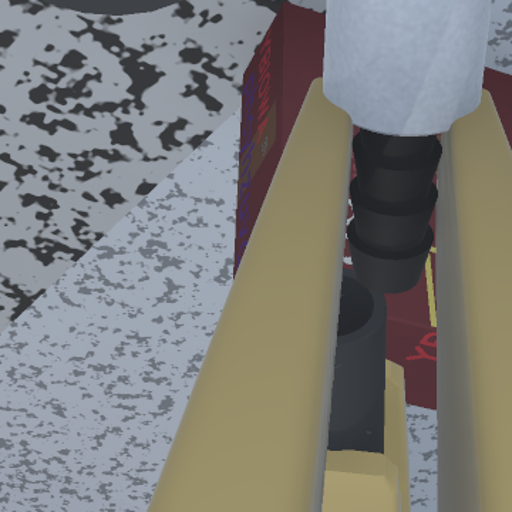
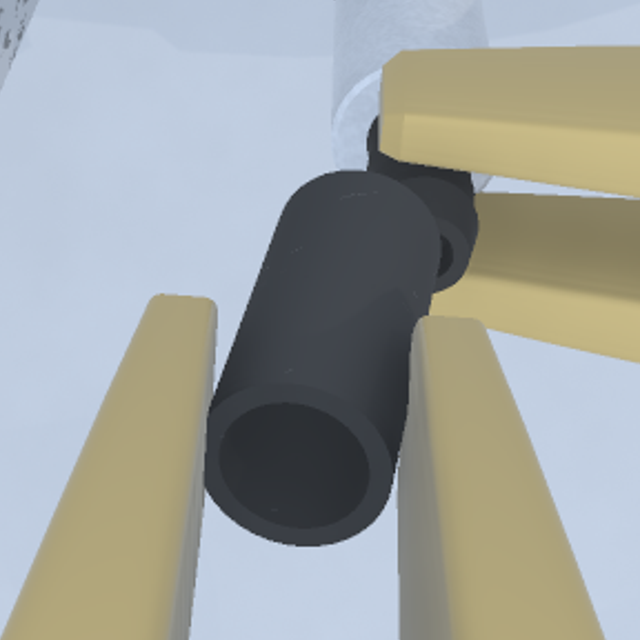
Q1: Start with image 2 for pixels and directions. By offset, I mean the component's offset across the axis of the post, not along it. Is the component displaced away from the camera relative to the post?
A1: No
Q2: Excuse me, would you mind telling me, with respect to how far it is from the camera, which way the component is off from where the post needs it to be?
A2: Too near the camera
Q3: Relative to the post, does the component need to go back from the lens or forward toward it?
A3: Back from the lens, 8 mm.
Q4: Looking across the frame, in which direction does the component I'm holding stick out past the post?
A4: To the left.
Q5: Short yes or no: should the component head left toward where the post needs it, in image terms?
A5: No
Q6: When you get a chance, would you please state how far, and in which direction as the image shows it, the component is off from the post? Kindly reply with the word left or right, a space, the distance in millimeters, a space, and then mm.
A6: left 6 mm
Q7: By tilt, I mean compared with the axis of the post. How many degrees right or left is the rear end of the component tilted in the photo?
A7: 8° left.
